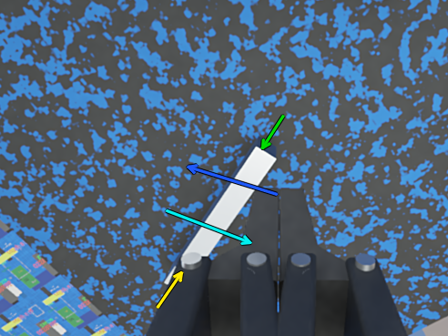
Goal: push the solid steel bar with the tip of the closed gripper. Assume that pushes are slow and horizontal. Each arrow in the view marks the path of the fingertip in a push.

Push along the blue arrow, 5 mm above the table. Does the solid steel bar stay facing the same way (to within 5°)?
No.
